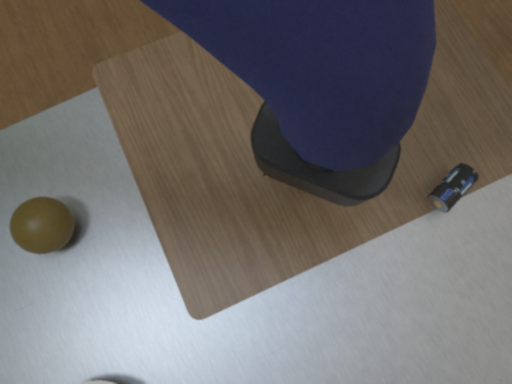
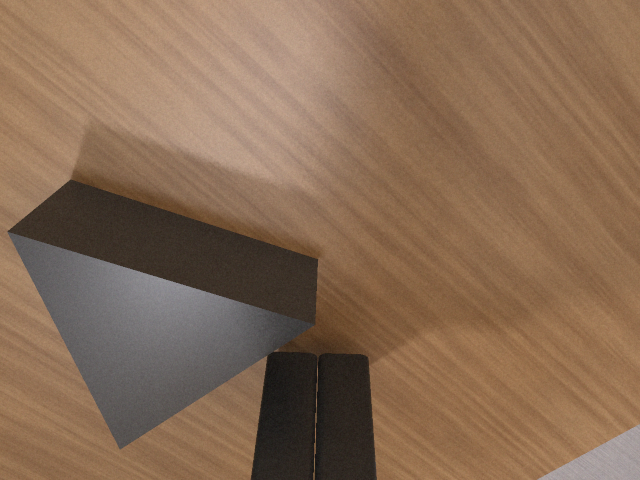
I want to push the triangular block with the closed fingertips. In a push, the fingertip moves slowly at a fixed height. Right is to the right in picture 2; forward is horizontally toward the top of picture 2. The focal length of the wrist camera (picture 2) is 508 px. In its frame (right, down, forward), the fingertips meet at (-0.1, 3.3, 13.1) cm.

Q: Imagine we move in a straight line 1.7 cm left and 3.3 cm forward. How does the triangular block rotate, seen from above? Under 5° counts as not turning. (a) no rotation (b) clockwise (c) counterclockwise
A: c
